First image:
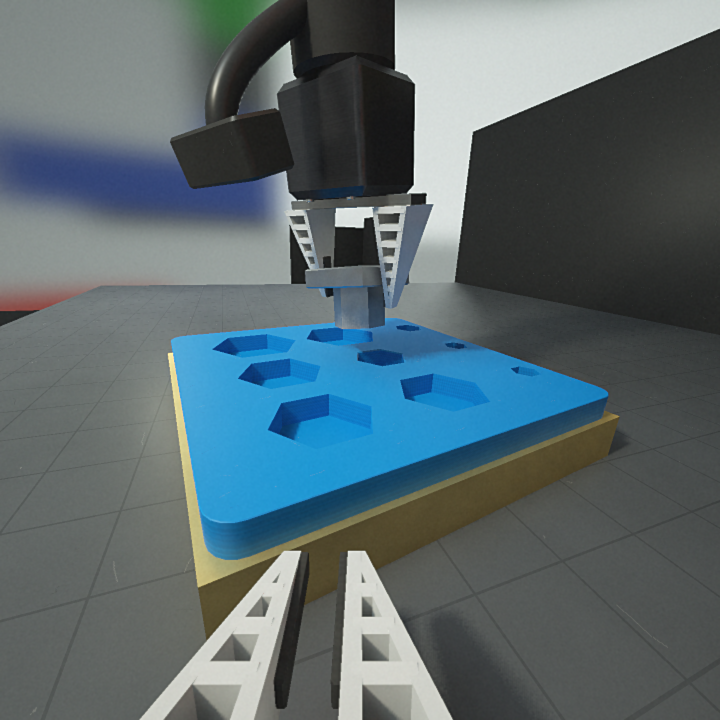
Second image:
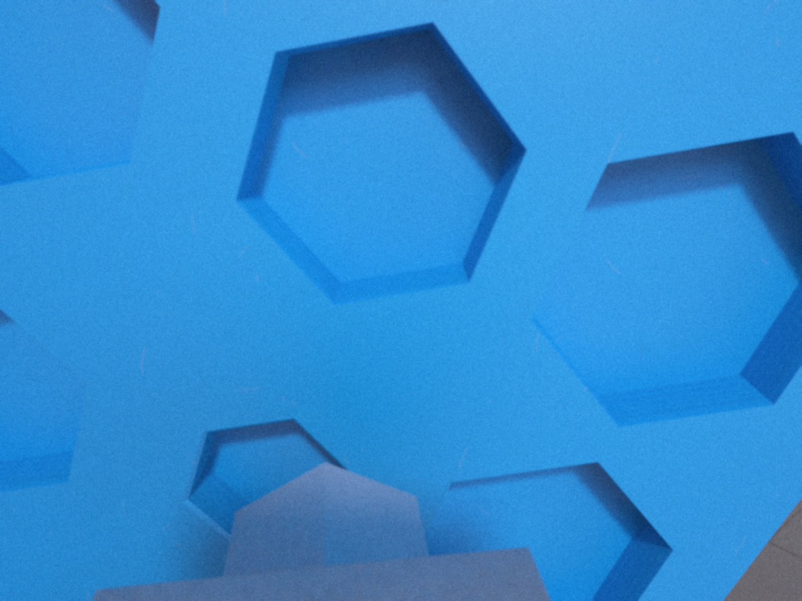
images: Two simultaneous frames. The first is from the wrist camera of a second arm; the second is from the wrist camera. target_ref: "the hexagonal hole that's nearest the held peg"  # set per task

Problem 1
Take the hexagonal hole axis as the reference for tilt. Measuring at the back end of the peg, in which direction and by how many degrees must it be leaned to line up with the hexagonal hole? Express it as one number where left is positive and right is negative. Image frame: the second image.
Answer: +7°

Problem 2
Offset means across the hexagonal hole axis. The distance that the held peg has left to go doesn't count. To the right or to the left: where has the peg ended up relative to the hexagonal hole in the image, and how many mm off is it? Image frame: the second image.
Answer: To the right, 14 mm

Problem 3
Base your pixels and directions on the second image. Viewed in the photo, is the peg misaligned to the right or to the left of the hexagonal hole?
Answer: Right

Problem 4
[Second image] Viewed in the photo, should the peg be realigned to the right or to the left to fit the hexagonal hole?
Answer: Left

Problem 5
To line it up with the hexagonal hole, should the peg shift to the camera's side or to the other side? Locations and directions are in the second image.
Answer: the other side

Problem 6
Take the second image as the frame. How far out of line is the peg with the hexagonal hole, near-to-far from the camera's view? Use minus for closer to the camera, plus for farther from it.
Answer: -9 mm

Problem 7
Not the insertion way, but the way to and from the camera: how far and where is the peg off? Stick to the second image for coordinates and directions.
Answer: 9 mm too close to the camera

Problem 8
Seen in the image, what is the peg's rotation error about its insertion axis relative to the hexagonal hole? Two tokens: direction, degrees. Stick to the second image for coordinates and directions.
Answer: anticlockwise 20

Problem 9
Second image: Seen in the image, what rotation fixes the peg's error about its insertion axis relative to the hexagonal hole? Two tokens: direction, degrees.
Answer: clockwise 20

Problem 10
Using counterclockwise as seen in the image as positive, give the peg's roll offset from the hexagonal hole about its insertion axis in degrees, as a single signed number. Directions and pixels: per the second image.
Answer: 20
